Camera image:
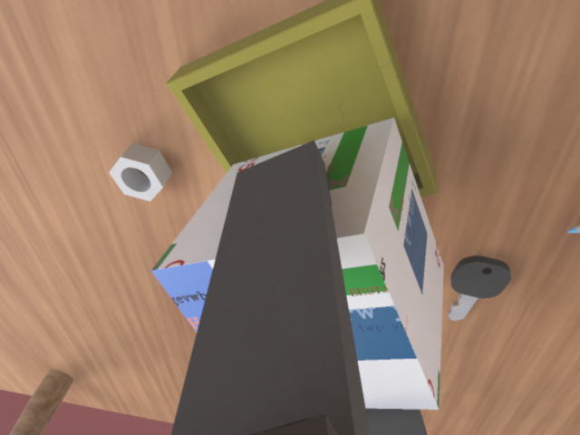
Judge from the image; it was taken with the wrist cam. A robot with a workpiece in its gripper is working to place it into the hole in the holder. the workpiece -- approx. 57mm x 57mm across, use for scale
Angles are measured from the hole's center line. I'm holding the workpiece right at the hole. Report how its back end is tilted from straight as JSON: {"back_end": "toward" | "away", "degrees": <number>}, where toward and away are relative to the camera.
{"back_end": "toward", "degrees": 4}
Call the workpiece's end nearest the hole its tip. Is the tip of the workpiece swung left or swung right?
It's swung right.
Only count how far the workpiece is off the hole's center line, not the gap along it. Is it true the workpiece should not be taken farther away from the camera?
Yes
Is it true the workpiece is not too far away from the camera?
No
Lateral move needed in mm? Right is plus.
-16.5 mm
